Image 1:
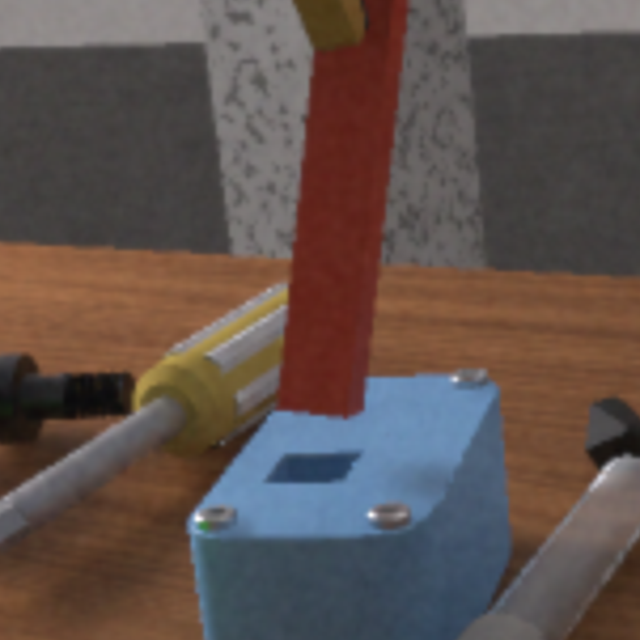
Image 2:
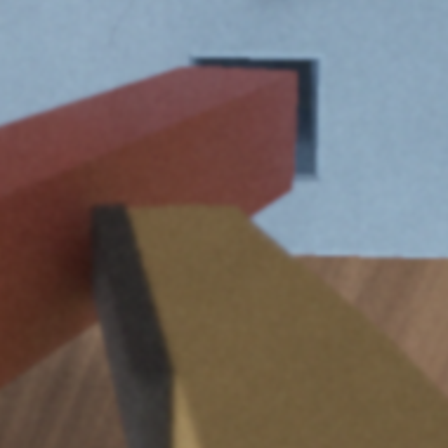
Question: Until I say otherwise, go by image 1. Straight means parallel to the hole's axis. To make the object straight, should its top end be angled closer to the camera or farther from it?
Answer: It should be angled closer to the camera.
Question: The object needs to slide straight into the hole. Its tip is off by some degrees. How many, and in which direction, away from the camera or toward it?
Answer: 11 degrees, toward the camera.
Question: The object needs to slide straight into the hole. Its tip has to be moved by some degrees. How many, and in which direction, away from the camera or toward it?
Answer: 11 degrees, away from the camera.
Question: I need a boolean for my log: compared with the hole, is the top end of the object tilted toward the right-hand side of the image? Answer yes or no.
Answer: yes
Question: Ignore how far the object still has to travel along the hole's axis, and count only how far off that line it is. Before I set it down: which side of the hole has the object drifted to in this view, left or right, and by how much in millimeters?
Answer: Right, 2.0 millimeters
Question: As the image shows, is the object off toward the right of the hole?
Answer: Yes
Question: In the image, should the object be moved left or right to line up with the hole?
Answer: Left
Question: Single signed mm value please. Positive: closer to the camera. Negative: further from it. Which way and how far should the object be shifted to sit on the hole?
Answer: 1.2
